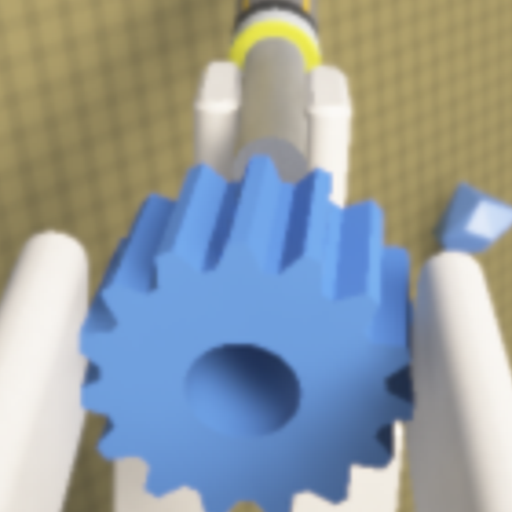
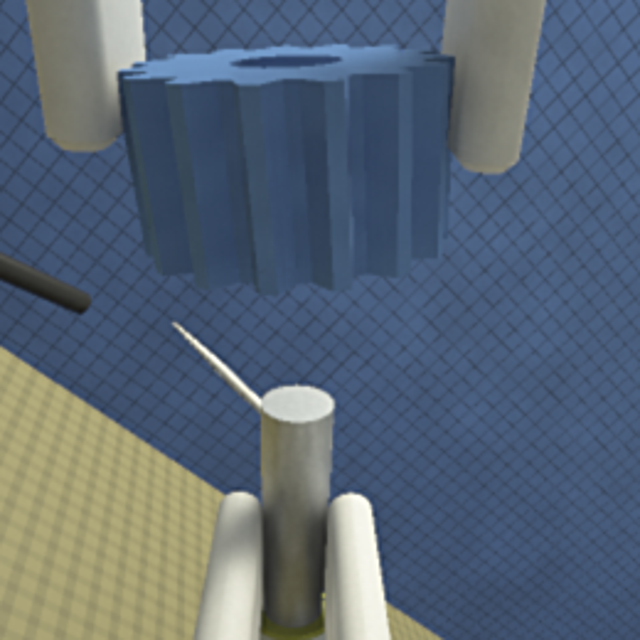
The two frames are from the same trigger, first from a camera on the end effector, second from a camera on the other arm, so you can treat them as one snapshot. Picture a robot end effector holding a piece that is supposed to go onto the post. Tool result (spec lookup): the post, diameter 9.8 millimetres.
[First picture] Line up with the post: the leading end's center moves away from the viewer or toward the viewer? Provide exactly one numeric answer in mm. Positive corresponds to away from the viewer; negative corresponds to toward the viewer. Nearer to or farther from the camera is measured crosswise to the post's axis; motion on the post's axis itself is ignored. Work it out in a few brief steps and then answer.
The first picture: leading end at (263, 289), post at (270, 170)
The second picture: leading end at (298, 240), post at (297, 403)
Let g be the gap along the axis, d the offset away from the first picture's camera, and s the offset to the right in the first picture
s ≈ -0.3 mm
In the first picture it looks 13.5 mm out along the axis: 0.46 g + 0.89 d = 13.5
In the second picture it looks 18.6 mm out along the axis: 0.87 g - 0.49 d = 18.6
Solving: g = 23.2 mm, d = 3.2 mm
Answer: -3.2

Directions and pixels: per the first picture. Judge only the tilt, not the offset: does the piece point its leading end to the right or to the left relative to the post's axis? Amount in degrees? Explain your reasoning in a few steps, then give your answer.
Leading end at (263, 289)
10 mm back along its center line: (252, 342)
If it were straight, that would be at (261, 342)
The difference has a component of 8.4 px to the left
At about 9.56 px/mm, that's 8.4 / 9.56 = 0.9 mm
Its rear end leans asin(0.9 / 10) = 5° that way, so its leading end points to the right
Answer: 5° right
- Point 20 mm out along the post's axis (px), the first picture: (267, 251)
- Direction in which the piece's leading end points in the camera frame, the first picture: [0.05, -0.43, 0.90]
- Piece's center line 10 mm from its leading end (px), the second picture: (291, 147)
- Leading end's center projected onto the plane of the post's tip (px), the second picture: (295, 415)
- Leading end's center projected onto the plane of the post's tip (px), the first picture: (267, 192)

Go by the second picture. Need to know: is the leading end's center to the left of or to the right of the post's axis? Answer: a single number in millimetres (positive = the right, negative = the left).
-0.3

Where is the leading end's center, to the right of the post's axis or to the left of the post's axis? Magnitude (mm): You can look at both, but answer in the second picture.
0.3 mm left
